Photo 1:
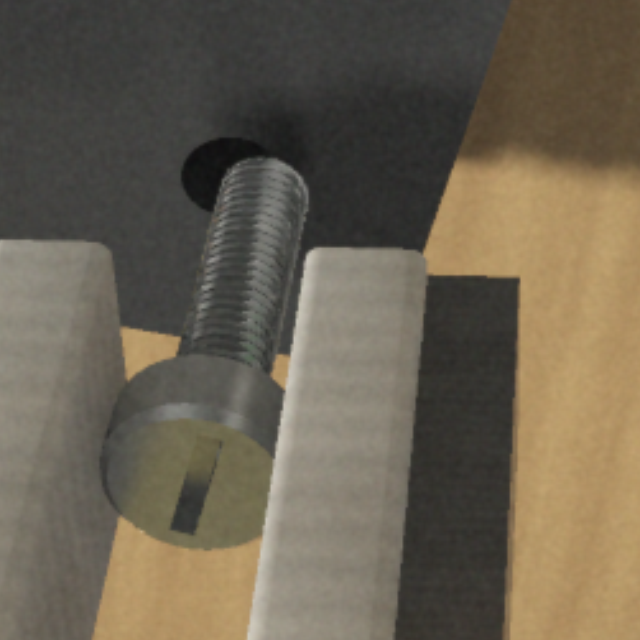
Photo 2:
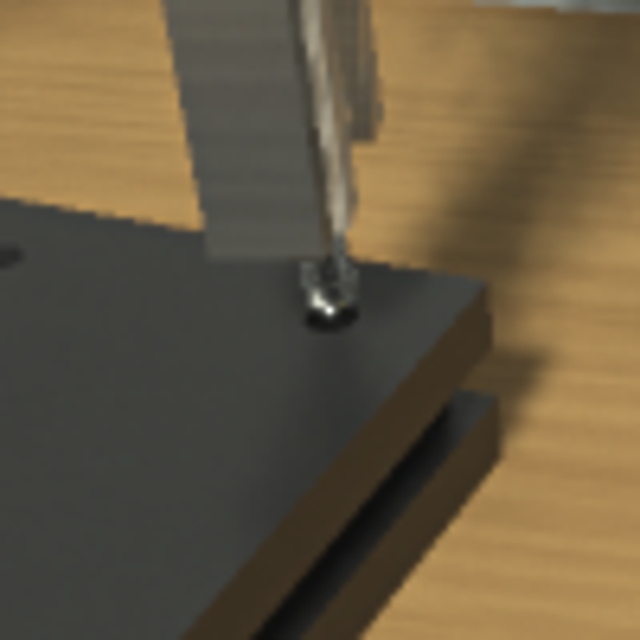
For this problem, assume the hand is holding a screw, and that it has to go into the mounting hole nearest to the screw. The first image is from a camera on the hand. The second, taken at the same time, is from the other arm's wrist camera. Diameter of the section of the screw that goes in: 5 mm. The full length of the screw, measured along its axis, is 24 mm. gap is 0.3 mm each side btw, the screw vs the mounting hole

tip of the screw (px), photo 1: x=265, y=191
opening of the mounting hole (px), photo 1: x=231, y=177
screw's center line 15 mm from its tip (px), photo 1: x=224, y=363
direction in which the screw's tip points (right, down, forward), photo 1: [0.03, -0.60, 0.80]
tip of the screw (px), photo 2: x=332, y=296
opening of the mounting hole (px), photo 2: x=331, y=318
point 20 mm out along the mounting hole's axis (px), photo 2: x=309, y=141
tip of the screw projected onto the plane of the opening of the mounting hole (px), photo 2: x=334, y=308
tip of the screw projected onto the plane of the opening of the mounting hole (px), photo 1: x=265, y=175

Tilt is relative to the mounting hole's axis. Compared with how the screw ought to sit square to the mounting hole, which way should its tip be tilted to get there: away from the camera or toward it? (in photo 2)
Toward it

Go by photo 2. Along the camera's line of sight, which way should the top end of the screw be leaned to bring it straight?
Away from the camera

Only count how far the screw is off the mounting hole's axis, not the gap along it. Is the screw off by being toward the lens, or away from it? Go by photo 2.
Away from the lens, 2 mm.

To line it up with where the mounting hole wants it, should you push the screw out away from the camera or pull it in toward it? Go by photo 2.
Pull in
